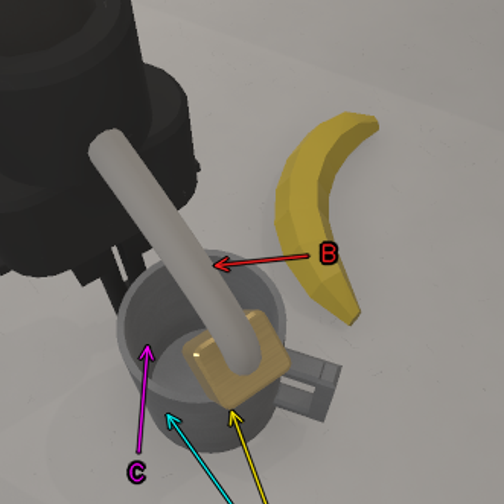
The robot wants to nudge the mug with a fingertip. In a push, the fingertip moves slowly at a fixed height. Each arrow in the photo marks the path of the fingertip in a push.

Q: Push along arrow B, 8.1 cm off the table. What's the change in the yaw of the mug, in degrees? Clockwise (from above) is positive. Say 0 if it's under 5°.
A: -30
